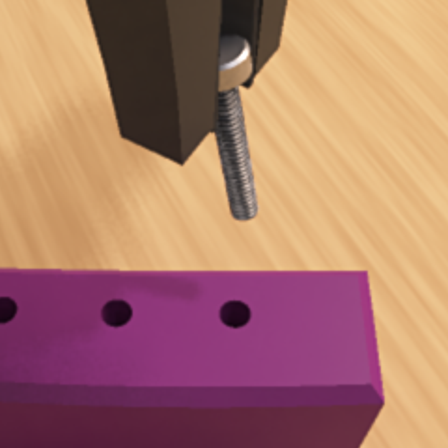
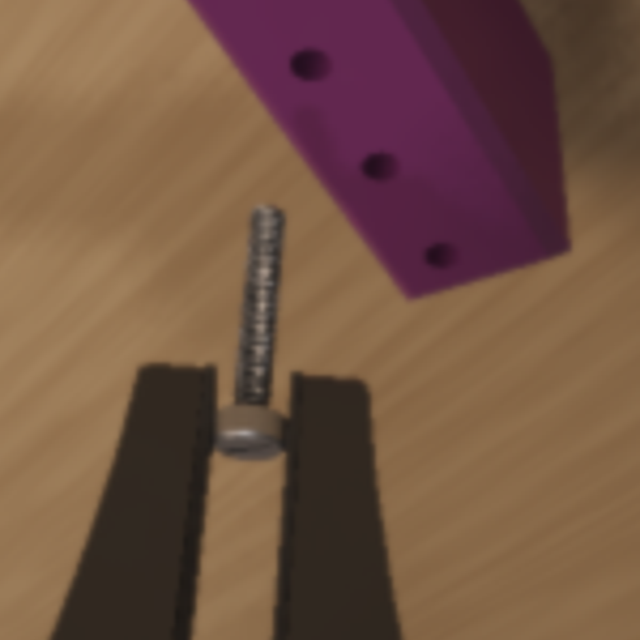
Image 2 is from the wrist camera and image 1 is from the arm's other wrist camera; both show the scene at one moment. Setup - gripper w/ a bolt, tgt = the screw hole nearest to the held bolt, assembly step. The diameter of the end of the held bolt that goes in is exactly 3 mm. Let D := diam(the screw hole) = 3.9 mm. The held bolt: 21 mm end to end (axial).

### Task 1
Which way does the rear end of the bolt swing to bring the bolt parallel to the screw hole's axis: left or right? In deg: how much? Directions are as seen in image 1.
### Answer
Right, 10°
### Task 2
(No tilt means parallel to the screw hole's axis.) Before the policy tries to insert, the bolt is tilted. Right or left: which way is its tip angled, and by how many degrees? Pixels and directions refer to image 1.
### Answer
Right, 10 degrees
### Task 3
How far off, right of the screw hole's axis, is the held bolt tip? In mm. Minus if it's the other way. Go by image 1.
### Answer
0
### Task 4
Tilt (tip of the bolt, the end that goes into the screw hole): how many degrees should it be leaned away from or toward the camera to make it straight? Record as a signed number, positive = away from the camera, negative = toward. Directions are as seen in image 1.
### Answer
5°
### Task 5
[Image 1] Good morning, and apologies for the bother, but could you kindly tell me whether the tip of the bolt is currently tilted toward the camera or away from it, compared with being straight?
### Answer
Toward
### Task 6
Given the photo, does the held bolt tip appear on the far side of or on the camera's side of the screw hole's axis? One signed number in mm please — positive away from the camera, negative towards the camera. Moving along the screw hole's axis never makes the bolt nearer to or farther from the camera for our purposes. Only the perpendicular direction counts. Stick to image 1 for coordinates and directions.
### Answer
3
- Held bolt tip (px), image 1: [244, 211]
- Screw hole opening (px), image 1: [235, 313]
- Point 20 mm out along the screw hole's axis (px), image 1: [242, 215]
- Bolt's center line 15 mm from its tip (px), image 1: [224, 99]
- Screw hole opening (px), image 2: [311, 65]
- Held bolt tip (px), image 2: [268, 213]
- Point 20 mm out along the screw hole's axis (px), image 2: [298, 234]
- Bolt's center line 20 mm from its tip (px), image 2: [248, 441]
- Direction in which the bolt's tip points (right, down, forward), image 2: [0.06, -0.76, 0.65]
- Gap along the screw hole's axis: 17 mm
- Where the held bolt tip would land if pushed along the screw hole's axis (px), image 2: [282, 71]
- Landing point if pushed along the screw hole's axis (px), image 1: [238, 294]
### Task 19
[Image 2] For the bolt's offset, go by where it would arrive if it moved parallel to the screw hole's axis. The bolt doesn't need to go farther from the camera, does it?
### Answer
No, it doesn't.
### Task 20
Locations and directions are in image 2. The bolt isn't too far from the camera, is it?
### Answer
Yes, it is.
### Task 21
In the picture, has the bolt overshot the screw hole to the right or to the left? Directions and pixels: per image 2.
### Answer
It has overshot to the left.
